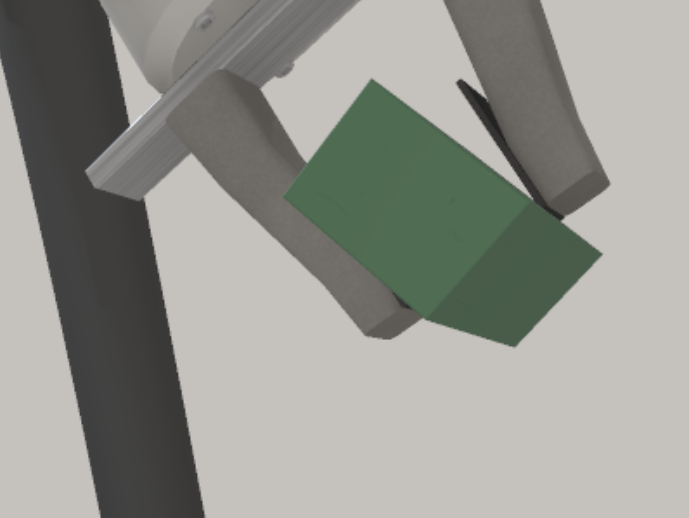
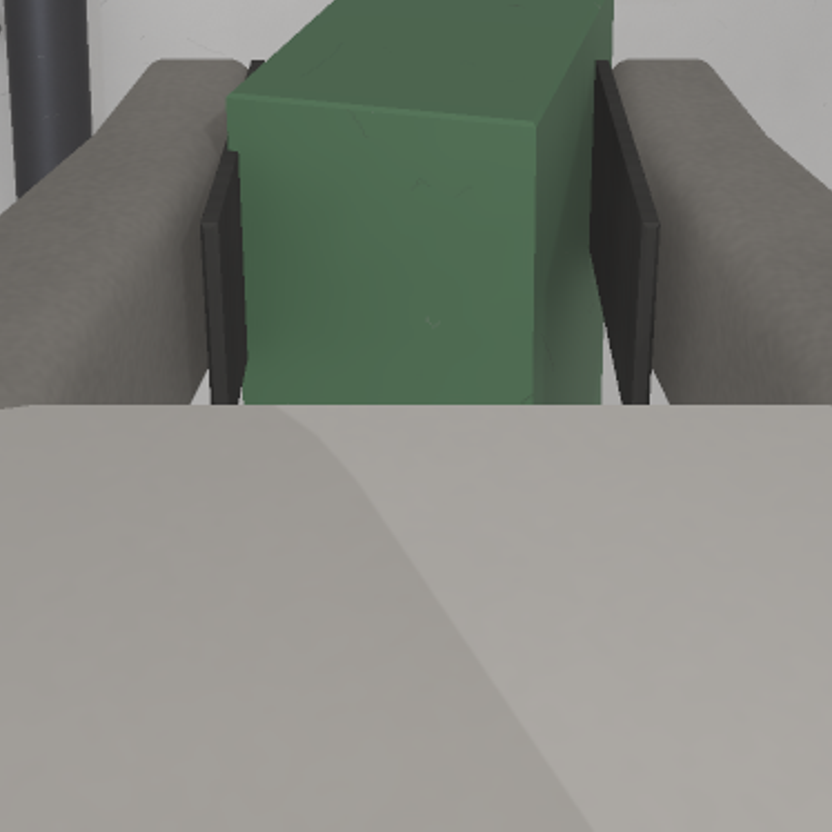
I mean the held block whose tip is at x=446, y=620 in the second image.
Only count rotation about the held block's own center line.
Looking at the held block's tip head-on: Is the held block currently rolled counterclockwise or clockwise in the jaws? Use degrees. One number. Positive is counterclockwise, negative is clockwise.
16

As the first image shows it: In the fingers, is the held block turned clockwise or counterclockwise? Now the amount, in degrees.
counterclockwise, 16 degrees

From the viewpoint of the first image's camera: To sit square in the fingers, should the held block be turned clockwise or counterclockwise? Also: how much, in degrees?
clockwise, 16 degrees
